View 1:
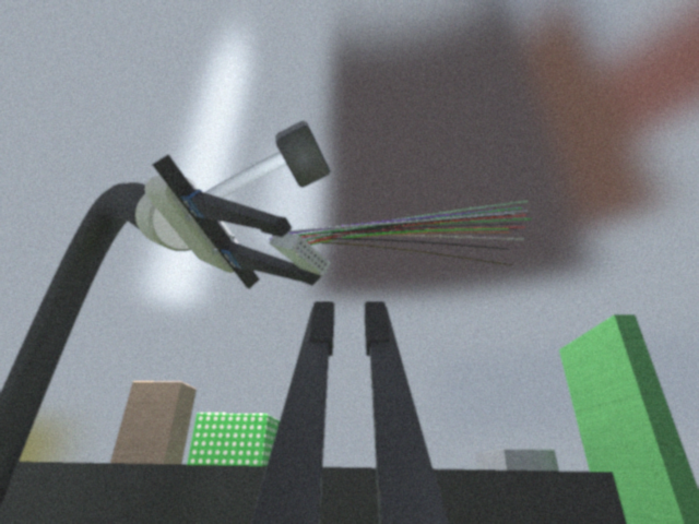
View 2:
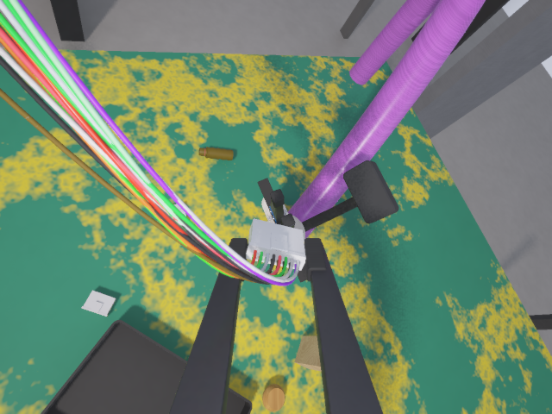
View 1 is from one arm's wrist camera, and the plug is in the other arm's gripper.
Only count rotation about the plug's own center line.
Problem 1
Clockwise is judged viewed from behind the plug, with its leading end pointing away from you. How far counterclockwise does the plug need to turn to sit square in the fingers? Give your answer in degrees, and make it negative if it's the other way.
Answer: 17
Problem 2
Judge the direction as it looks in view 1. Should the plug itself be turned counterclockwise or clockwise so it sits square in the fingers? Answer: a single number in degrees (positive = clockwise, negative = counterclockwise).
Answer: 17
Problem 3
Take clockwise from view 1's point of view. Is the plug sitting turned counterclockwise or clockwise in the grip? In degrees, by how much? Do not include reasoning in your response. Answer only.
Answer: 17 deg counterclockwise
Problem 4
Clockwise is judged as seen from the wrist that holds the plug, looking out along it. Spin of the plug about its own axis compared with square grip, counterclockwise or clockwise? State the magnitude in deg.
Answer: 17 deg clockwise
